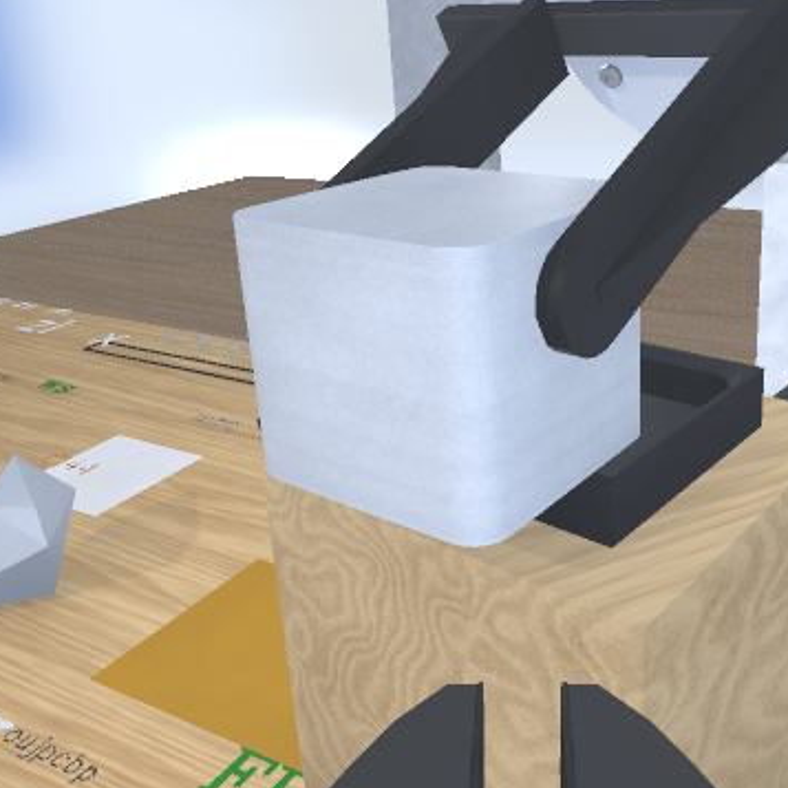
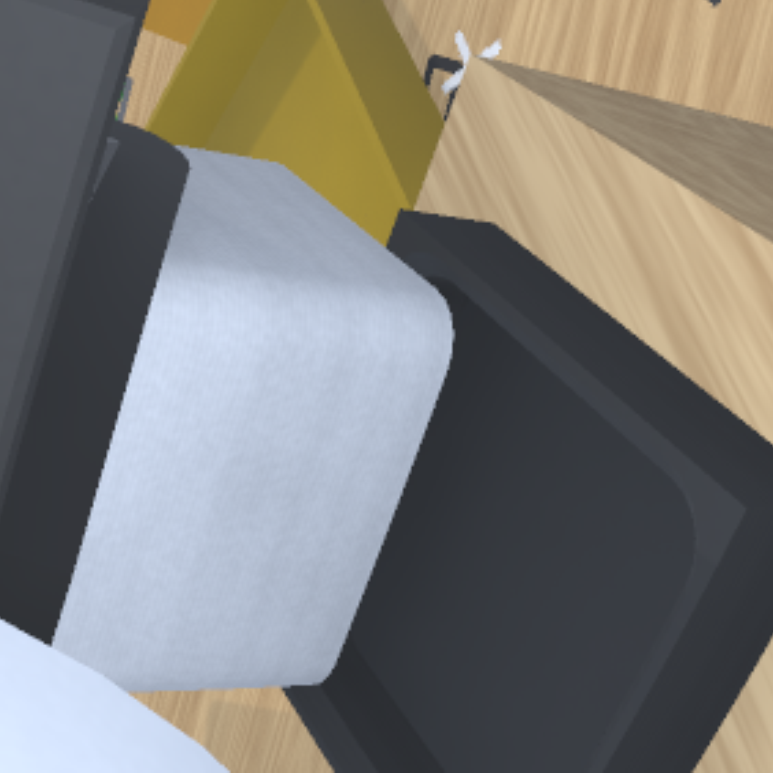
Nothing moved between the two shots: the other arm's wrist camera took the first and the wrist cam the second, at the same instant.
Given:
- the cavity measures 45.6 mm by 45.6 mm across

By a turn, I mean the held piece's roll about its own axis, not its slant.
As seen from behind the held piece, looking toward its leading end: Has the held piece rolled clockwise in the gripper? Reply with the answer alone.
no
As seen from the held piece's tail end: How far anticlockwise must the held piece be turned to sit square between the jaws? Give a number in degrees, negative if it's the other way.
-2.8
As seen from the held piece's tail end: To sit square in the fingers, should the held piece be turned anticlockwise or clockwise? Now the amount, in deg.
2.8 degrees clockwise
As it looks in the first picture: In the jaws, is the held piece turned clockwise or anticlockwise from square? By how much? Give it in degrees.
2.8 degrees anticlockwise
